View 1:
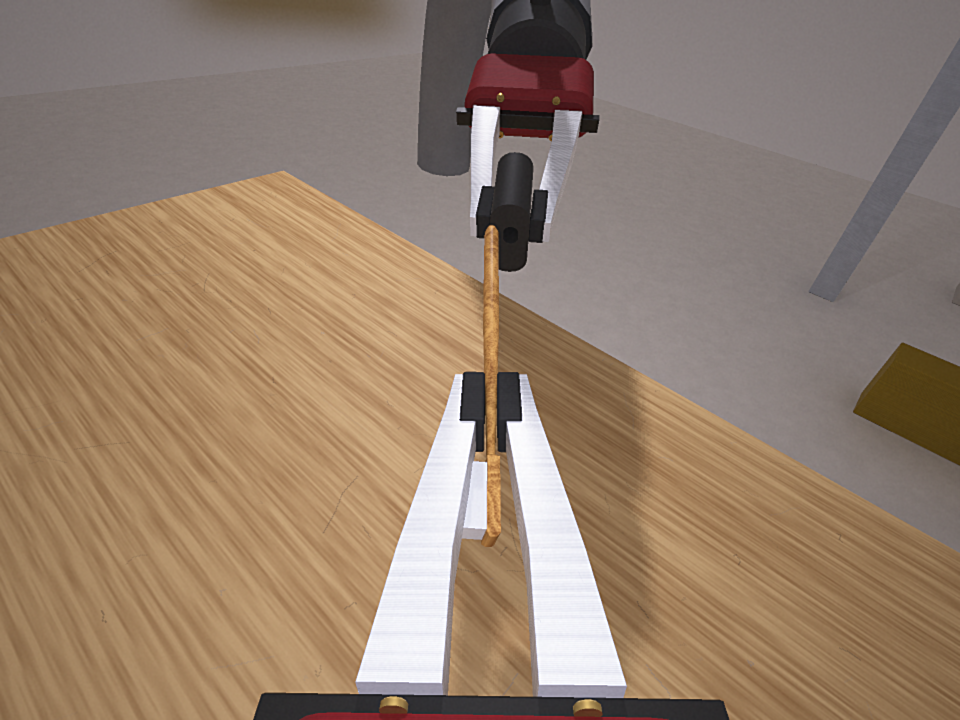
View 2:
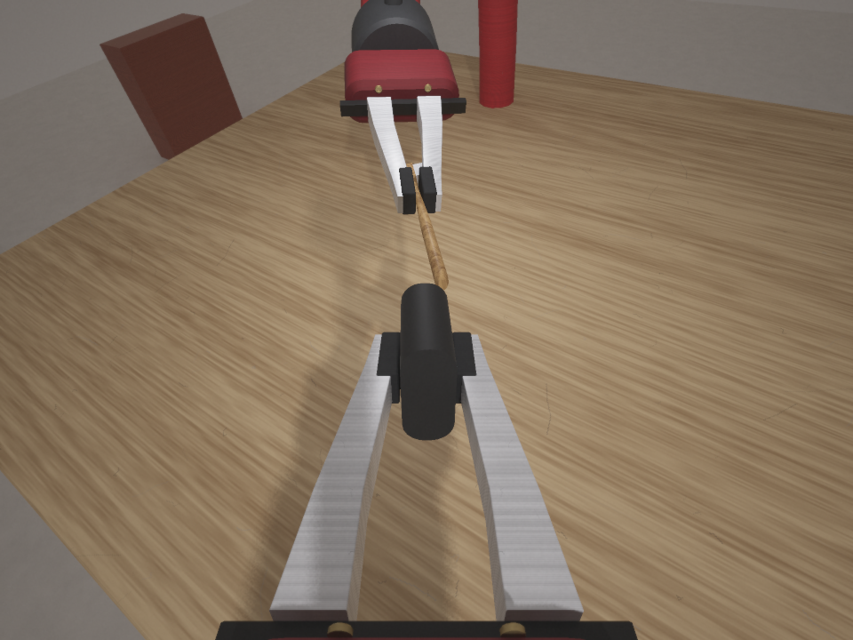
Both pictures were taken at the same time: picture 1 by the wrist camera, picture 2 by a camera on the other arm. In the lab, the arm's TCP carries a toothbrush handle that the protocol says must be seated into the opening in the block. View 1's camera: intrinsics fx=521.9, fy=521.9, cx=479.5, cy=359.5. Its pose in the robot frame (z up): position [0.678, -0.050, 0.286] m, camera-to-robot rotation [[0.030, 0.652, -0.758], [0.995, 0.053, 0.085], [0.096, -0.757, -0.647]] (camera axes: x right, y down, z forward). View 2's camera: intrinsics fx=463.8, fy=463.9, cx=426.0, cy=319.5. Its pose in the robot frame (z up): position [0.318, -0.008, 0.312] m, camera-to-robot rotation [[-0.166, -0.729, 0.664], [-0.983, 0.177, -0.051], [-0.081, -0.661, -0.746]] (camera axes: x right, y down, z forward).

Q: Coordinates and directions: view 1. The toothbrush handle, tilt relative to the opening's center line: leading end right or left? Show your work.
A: Leading end at (491, 229)
50 mm back along its center line: (491, 308)
If it were straight, that would be at (480, 310)
The difference has a component of 10.3 px right
At about 2.48 px/mm, that's 10.3 / 2.48 = 4.2 mm
Its tail end leans asin(4.2 / 50) = 5° that way, so its leading end points left
So: left
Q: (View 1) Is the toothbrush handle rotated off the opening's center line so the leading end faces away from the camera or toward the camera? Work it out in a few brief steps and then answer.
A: If it were straight, the toothbrush handle would be seen about 40° from end-on
It's seen about 38° from end-on
Its tail end leans 40 - 38 = 2° toward the camera, so its leading end points away from the camera
So: away
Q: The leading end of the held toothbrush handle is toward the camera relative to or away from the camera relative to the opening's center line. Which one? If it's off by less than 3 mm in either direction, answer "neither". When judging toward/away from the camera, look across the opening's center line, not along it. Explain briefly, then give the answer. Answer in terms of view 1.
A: View 1: leading end at (491, 229), opening at (510, 235)
View 2: leading end at (442, 285), opening at (423, 320)
Let g be the gap along the axis, d the offset away from view 1's camera, and s the offset to the right in view 1
s ≈ -9.4 mm
In view 1 it looks -1.7 mm out along the axis: 0.65 g + 0.76 d + 0.02 s = -1.7
In view 2 it looks 14.5 mm out along the axis: 0.57 g - 0.82 d - 0.03 s = 14.5
Solving: g = 9.9 mm, d = -10.5 mm
So: toward
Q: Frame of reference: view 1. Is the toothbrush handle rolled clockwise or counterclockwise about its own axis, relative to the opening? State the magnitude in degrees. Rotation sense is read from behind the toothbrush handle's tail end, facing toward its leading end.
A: 10 degrees clockwise
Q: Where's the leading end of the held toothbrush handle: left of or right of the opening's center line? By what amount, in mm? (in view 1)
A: 9.4 mm left
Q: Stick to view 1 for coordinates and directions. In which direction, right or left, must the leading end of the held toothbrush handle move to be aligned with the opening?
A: right
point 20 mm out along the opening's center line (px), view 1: (507, 263)
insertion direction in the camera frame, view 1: [0.10, -0.80, 0.59]
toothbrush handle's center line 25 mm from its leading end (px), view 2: (434, 256)
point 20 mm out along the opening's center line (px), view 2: (421, 295)
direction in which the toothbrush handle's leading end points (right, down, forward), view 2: [0.12, 0.59, -0.80]
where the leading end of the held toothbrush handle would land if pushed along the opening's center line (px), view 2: (444, 297)
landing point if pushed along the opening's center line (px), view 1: (493, 215)
